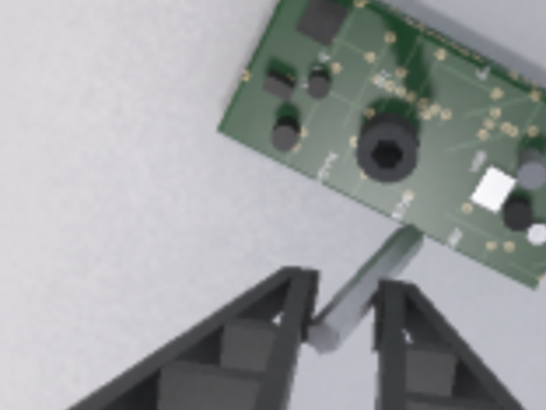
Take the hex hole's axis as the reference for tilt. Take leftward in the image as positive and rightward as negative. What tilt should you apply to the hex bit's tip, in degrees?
14°
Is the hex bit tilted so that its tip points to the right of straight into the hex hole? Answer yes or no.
yes
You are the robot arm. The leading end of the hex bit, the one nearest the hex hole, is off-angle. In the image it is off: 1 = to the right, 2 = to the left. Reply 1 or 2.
1
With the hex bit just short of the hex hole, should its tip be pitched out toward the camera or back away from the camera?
Out toward the camera
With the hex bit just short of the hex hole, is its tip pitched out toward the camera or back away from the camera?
Back away from the camera
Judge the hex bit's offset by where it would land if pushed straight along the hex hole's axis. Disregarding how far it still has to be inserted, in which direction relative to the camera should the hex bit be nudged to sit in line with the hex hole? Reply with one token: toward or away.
toward
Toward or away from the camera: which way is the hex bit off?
Away from the camera
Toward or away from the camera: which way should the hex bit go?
Toward the camera
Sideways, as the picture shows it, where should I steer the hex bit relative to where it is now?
Further left
